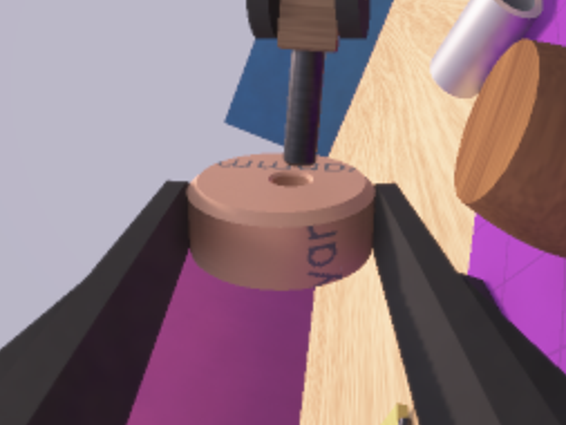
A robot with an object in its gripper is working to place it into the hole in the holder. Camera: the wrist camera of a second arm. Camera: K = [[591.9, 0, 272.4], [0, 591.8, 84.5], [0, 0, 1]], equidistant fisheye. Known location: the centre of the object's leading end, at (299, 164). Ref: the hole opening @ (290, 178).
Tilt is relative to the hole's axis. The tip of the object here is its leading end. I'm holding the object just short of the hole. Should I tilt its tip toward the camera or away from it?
Away from the camera.

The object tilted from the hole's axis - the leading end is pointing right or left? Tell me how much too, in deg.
left, 4 degrees

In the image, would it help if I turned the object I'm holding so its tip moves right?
Yes

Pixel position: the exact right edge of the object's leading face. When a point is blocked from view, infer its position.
(312, 165)

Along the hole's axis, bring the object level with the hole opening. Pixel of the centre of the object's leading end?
(299, 186)

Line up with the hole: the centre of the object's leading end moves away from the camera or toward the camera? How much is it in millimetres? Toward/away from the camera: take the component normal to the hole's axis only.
away, 5.1 mm

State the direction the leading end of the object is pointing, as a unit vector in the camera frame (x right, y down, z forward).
[-0.08, 0.99, 0.07]

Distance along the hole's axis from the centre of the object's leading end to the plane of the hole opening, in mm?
5.0 mm

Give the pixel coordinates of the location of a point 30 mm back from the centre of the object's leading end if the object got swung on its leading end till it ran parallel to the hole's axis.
(299, 19)

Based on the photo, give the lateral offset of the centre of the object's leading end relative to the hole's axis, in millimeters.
5.4 mm
